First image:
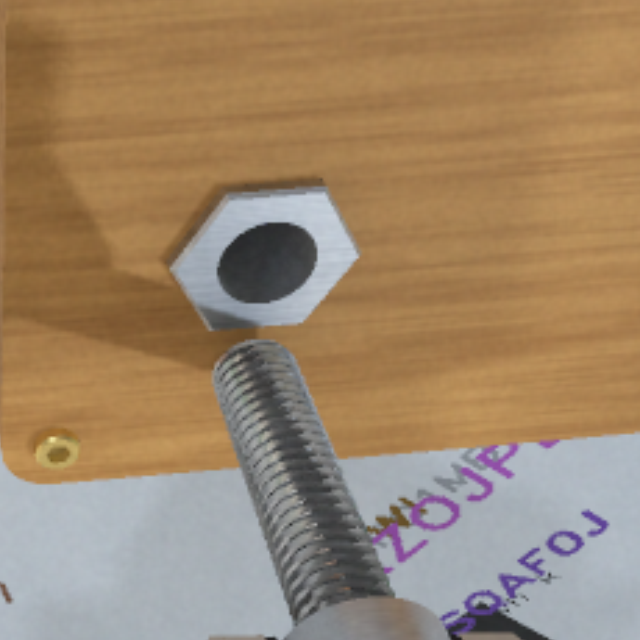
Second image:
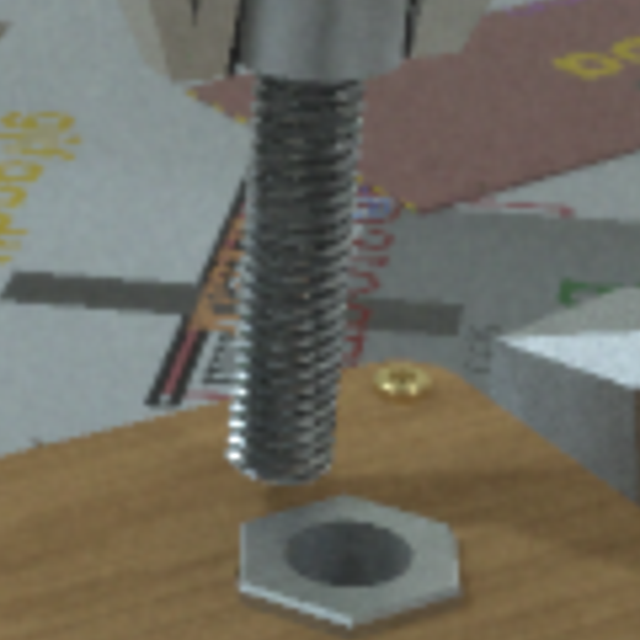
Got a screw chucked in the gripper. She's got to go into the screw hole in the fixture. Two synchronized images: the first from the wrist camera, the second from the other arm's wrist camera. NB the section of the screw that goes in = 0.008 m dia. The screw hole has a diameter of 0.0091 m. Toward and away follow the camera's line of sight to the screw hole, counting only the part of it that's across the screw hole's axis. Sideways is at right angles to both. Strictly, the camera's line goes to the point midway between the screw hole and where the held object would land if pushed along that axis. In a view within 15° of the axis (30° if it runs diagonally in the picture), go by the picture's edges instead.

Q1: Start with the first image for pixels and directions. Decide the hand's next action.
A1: Swing the screw's rear end 3.2° right, pivoting on its tip. Shift the screw 5.5 mm right and 9.4 mm toward the camera. Then push it straight in.
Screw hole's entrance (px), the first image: (267, 263)
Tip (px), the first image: (252, 369)
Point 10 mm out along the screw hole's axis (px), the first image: (306, 333)
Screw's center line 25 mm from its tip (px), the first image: (333, 581)
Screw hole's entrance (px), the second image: (348, 553)
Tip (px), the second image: (279, 462)
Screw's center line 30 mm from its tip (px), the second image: (309, 75)
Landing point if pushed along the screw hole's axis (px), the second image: (279, 484)
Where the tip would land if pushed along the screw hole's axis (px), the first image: (246, 357)

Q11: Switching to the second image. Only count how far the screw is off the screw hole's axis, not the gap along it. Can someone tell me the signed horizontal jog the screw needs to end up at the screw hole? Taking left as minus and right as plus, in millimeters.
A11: +5.0 mm
